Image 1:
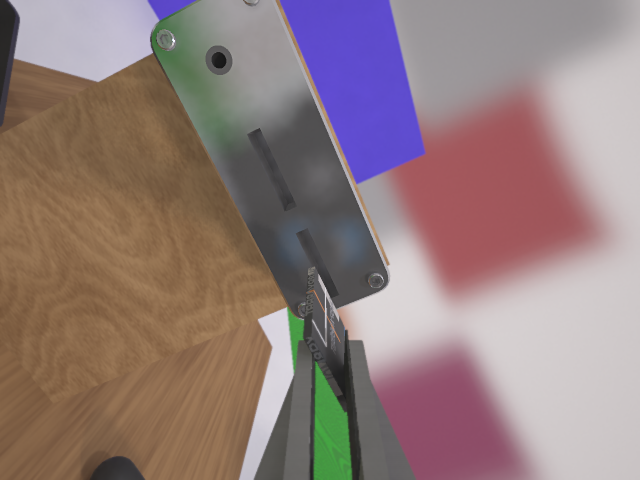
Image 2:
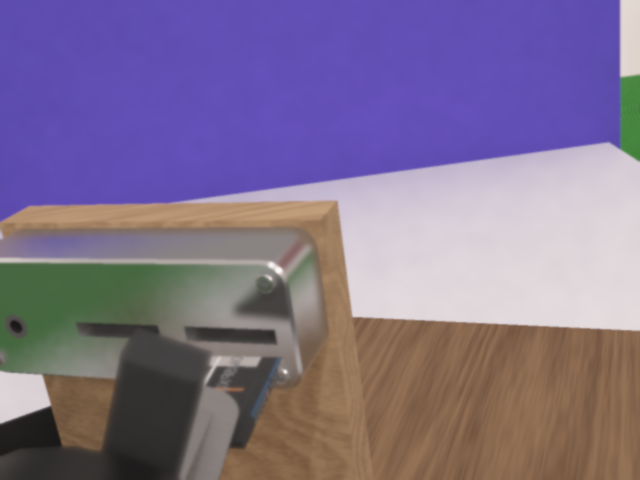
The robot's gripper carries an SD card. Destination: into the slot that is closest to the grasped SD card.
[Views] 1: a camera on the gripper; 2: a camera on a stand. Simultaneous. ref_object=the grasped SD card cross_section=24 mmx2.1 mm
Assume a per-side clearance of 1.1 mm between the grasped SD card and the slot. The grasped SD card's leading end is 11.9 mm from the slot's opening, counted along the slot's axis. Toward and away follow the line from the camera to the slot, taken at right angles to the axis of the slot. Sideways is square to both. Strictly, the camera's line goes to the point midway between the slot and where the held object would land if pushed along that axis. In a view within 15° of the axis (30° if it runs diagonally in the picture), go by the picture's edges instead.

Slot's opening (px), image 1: (318, 265)
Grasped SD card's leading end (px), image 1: (327, 298)
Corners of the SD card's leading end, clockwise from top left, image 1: (308, 268), (314, 265), (344, 326), (338, 328)
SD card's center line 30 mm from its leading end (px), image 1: (328, 369)
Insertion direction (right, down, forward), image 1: [0.00, -0.29, 0.96]
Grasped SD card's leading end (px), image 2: (236, 359)
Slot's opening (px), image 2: (229, 335)
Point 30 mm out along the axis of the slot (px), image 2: (176, 397)
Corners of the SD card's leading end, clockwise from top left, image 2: (190, 355), (282, 356), (283, 364), (192, 362)
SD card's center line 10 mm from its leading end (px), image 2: (223, 383)
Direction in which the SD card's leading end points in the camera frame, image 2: [0.21, -0.42, 0.88]
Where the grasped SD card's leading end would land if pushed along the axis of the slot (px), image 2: (255, 336)
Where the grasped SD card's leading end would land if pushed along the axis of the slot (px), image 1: (326, 282)

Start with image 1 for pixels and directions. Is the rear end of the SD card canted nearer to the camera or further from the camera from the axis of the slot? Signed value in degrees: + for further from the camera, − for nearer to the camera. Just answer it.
+6

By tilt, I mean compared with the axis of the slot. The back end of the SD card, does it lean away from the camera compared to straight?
Yes

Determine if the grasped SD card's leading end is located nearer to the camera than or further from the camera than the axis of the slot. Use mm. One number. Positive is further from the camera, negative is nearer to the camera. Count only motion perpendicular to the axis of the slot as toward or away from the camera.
+6.6

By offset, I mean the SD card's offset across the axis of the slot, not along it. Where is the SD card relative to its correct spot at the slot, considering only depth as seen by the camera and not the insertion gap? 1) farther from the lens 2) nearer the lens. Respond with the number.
1

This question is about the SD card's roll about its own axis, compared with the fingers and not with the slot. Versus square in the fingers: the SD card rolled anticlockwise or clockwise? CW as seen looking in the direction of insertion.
Anticlockwise
